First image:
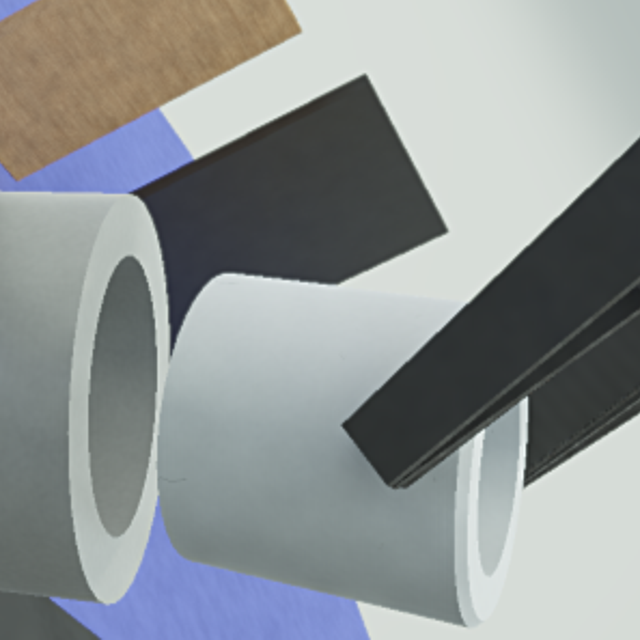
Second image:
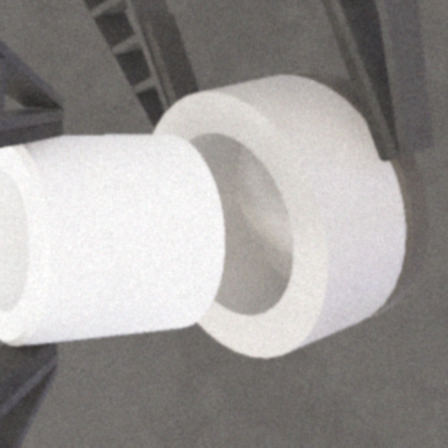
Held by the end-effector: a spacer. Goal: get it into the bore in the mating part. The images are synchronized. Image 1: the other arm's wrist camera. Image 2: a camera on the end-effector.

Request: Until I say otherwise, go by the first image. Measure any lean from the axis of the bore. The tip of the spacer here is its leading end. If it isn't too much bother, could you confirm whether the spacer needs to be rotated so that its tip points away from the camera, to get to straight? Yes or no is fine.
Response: No
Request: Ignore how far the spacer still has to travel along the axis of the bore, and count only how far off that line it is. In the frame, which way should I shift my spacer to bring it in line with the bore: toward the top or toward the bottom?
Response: top
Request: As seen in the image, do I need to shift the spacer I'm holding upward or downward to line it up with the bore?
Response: upward
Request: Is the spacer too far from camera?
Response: No
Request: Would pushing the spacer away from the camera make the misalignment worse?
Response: No
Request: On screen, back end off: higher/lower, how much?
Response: Lower, 5.2°
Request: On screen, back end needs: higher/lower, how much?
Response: Higher, 5.2°
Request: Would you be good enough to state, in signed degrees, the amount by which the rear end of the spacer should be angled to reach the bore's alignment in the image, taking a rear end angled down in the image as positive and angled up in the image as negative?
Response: -5.2°
